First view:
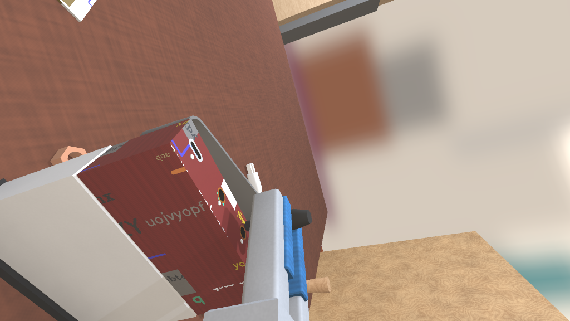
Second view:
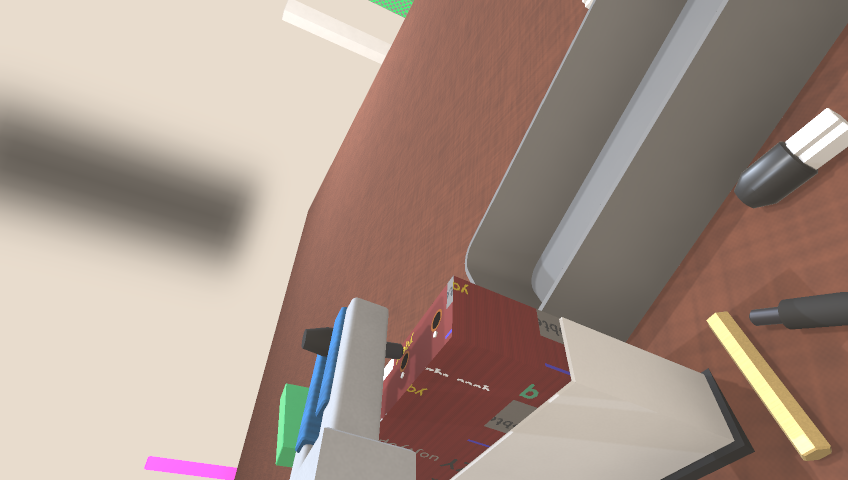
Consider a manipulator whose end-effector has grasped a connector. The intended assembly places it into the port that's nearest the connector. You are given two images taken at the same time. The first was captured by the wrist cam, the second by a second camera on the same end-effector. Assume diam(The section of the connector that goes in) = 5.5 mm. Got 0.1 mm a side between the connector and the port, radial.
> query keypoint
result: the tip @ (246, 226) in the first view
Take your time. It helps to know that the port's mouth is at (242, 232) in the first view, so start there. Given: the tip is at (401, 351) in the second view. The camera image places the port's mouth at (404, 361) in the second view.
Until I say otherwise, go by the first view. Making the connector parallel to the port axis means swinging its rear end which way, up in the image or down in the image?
Up

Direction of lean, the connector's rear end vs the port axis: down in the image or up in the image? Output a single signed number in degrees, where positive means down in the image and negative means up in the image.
6

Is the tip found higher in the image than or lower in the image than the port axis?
Higher

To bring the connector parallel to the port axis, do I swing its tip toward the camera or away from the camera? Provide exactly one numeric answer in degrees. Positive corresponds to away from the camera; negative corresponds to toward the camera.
-11

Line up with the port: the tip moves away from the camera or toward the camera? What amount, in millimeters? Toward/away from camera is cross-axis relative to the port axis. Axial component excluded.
Toward, 2.6 mm
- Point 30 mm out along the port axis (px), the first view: (300, 217)
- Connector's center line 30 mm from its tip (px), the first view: (301, 218)
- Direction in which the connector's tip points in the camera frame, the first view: [-0.91, 0.22, 0.36]
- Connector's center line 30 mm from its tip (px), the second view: (316, 340)
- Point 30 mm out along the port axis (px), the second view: (321, 332)
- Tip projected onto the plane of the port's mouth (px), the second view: (405, 353)
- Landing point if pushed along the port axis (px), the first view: (243, 226)

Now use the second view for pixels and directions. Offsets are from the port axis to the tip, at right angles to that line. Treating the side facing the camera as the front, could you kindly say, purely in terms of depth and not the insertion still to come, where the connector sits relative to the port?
Behind it

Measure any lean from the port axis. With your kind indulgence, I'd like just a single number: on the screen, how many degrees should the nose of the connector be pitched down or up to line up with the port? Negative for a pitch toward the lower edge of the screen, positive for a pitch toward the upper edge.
-11°

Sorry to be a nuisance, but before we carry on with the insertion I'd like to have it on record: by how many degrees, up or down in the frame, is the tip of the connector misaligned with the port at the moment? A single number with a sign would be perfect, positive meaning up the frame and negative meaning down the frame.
+11°
